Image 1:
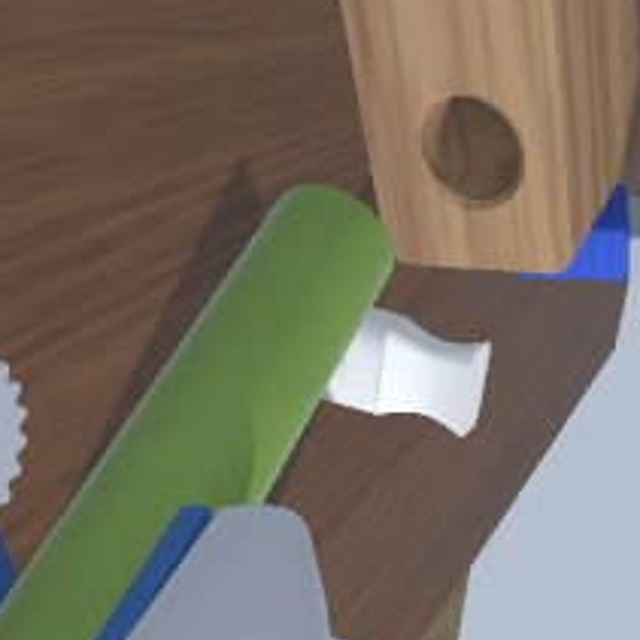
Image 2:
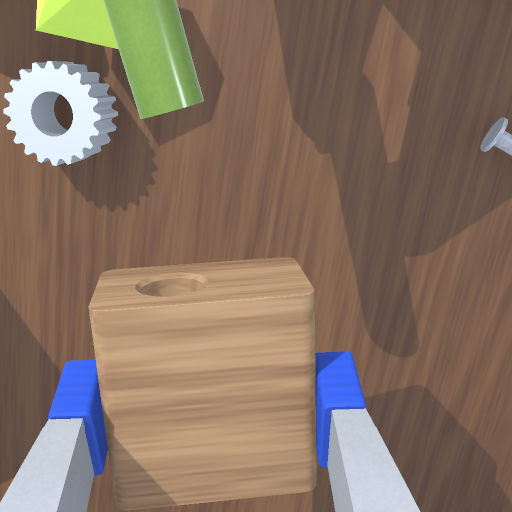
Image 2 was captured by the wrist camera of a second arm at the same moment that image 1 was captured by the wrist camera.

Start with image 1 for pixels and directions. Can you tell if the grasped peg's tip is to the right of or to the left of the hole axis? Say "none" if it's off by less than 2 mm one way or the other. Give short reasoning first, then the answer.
Tip at x=334, y=238, hole at x=467, y=152
Gap along the axis ≈ 31.5 mm
Pushed straight in, it lands at x=442, y=127
Its miss has a component of 21.8 px left
Scale that way ≈ 8.35 px/mm
Offset = 21.8 / 8.35 = 2.6 mm
Answer: left
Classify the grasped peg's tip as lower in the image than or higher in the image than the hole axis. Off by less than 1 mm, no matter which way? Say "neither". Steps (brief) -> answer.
Tip at x=334, y=238, hole at x=467, y=152
Gap along the axis ≈ 31.5 mm
Pushed straight in, it lands at x=442, y=127
Its miss has a component of 23.4 px toward the top of the picture
Scale that way ≈ 8.89 px/mm
Offset = 23.4 / 8.89 = 2.6 mm
Answer: higher
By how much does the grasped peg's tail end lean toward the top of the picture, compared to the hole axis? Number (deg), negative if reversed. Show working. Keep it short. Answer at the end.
Tip at x=334, y=238
30 mm back along its center line: x=197, y=461
If it were straight, that would be at x=180, y=398
The difference has a component of 72.5 px toward the bottom of the picture
At about 11.54 px/mm, that's 72.5 / 11.54 = 6.3 mm
Its tail end leans asin(6.3 / 30) = 12° that way, so its tip points toward the top of the picture
Answer: -12
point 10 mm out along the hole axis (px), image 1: x=439, y=184
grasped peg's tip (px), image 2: x=172, y=110
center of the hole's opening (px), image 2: x=172, y=284
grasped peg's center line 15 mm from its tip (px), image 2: x=146, y=22
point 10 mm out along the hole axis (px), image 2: x=167, y=233
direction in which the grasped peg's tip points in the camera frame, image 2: [0.26, 0.92, 0.31]
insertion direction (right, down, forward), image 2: [0.05, 0.94, 0.33]
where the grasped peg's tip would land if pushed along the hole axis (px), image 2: x=185, y=279
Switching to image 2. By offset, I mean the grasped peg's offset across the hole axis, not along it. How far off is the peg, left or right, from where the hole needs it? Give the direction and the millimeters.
2.7 mm right
